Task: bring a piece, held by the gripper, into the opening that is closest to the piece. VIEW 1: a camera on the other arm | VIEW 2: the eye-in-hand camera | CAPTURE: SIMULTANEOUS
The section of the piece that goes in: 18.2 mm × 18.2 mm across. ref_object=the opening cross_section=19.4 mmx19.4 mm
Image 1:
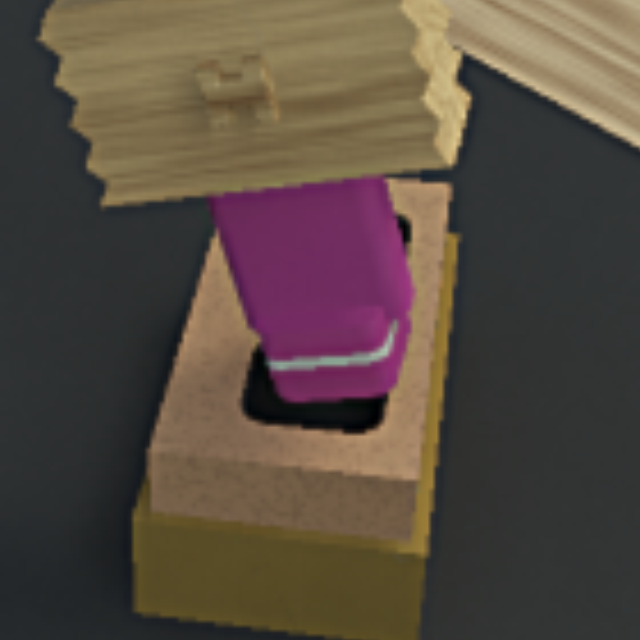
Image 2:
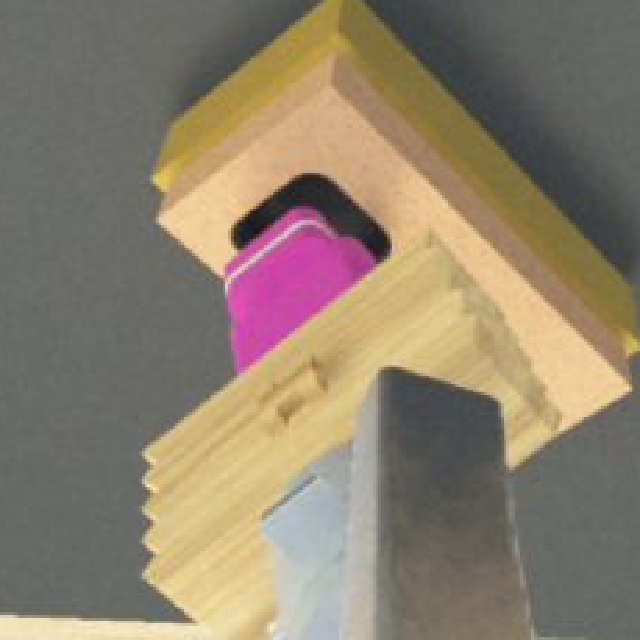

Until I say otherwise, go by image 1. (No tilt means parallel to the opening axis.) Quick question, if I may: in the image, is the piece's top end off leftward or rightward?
It is off 16° leftward.
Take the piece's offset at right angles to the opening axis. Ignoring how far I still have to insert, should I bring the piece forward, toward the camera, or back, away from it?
I should bring it forward.
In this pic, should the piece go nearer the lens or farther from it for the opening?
Nearer
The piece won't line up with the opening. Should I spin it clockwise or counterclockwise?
Spin it 4° counterclockwise.
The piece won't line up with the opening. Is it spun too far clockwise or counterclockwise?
It's spun 4° too far clockwise.
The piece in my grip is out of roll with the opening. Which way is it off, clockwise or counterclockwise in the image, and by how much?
Clockwise, by 4°.
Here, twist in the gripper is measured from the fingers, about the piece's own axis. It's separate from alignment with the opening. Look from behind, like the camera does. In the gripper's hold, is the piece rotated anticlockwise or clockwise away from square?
It's rotated clockwise by 33 degrees.
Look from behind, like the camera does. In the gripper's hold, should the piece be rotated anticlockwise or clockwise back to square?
It should be rotated anticlockwise by 33 degrees.
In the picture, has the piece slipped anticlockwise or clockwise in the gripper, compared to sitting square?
clockwise
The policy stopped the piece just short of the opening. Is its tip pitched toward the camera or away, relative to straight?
Its tip is pitched toward the camera.
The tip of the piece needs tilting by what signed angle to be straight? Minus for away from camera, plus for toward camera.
-2°
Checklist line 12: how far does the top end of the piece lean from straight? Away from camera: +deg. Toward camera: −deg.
2°
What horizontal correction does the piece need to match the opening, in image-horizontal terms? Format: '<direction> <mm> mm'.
left 4.0 mm
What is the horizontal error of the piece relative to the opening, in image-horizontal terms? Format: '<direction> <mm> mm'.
right 4.0 mm
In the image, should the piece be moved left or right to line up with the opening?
Left
